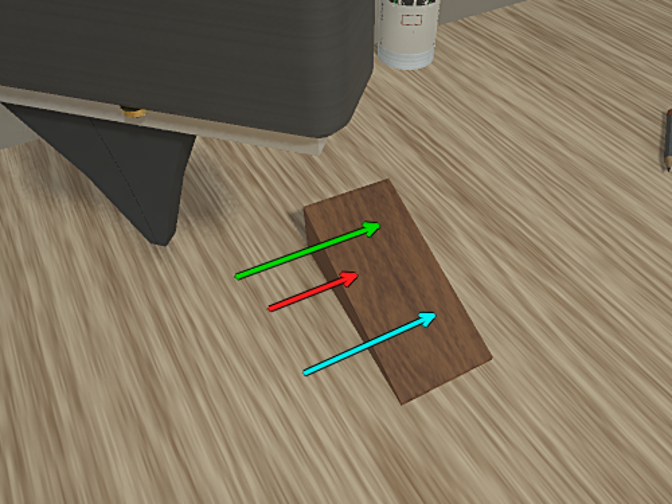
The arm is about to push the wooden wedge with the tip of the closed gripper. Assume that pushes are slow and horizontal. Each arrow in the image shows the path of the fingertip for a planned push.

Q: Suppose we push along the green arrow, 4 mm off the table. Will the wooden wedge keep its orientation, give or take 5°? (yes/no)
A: no
